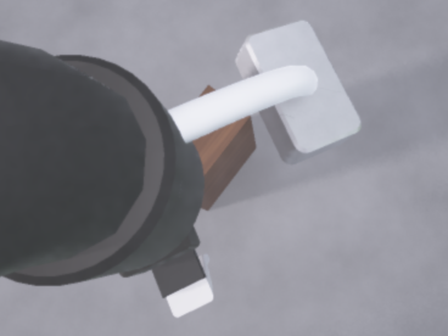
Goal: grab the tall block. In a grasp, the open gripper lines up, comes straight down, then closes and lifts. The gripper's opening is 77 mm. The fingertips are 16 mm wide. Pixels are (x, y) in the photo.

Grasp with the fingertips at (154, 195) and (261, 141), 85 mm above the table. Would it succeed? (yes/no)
no
